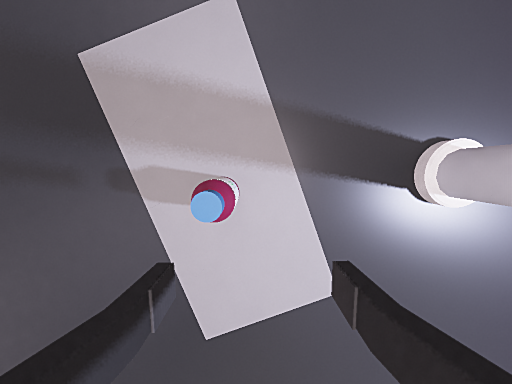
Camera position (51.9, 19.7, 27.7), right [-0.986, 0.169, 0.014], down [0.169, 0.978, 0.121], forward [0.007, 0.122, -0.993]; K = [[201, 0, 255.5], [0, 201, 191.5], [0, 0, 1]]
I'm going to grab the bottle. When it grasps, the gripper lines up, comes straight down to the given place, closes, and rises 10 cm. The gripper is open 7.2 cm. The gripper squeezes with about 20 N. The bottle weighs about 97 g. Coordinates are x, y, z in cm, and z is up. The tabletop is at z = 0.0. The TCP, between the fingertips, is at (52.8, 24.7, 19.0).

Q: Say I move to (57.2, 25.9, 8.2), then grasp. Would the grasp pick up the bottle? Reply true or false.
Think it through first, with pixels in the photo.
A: Open fingertips: (175, 238) and (247, 237)
Their height above the table: 8.2 cm
Way in: clear.
Between the pads: nothing. They close 1.1 cm to the side of it.
Answer: false
